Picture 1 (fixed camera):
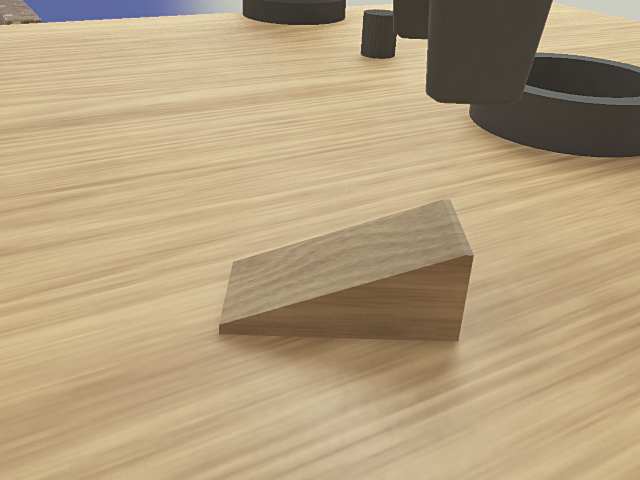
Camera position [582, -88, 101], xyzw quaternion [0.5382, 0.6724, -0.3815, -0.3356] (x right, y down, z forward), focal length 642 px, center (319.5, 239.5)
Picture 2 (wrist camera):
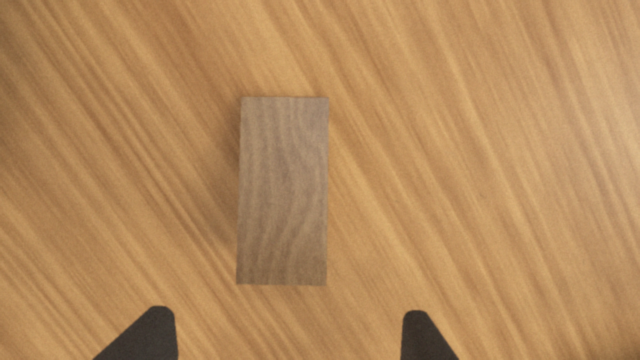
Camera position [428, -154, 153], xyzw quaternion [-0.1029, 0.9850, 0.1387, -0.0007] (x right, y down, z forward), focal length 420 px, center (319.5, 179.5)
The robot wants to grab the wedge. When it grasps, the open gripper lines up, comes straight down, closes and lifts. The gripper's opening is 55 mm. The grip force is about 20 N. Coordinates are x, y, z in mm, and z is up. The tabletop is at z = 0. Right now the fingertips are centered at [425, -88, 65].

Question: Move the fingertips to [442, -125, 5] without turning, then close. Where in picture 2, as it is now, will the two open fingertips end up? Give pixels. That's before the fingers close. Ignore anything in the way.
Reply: [201, 133] and [355, 134]

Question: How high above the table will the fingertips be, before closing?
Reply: 5 mm

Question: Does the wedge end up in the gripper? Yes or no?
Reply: Yes
